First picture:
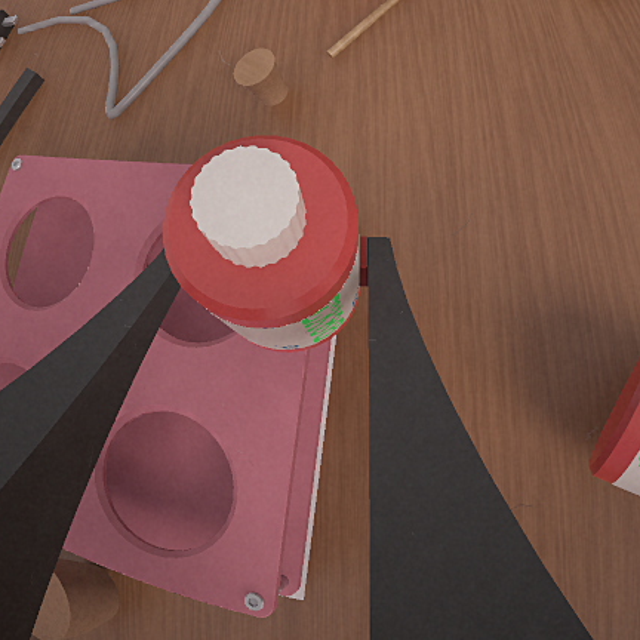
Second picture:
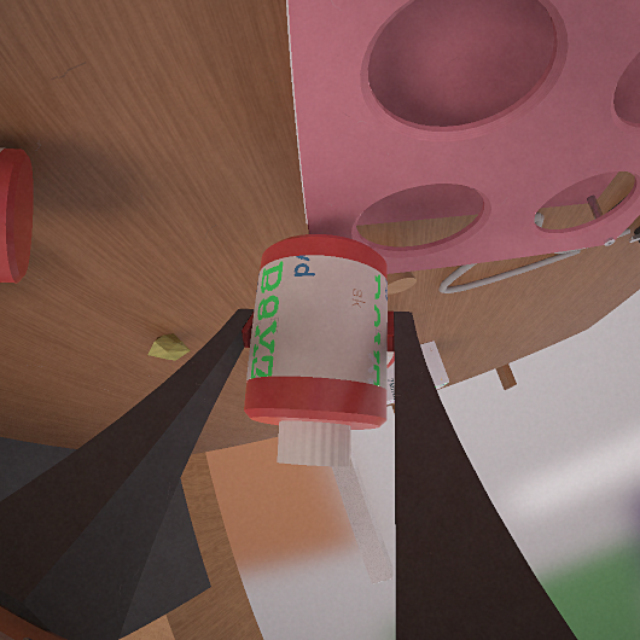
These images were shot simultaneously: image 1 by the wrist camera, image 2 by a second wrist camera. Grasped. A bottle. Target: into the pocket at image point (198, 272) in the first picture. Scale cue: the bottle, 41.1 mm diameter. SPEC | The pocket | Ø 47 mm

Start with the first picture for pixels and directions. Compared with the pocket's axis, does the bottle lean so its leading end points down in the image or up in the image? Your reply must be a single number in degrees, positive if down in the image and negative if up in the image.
-0.7

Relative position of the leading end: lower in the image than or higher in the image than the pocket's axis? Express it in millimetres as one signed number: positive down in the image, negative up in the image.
7.1

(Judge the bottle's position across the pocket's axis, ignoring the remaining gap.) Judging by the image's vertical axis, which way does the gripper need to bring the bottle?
Up

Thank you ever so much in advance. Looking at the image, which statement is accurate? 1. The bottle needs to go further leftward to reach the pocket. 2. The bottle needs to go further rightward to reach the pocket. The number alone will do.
1

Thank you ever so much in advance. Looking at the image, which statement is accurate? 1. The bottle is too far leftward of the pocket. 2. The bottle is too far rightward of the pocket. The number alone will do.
2

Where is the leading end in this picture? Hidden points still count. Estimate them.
(289, 283)

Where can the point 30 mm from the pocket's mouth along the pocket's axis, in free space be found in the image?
(155, 241)

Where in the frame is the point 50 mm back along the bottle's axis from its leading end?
(257, 223)

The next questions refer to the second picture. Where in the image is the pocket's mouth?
(422, 225)

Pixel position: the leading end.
(324, 261)

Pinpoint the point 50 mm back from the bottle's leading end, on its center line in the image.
(315, 416)

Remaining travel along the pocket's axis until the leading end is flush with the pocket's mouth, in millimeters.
12.0 mm

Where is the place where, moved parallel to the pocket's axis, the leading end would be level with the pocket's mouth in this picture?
(321, 229)

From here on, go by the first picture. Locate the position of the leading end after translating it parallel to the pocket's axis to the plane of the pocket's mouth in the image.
(300, 293)
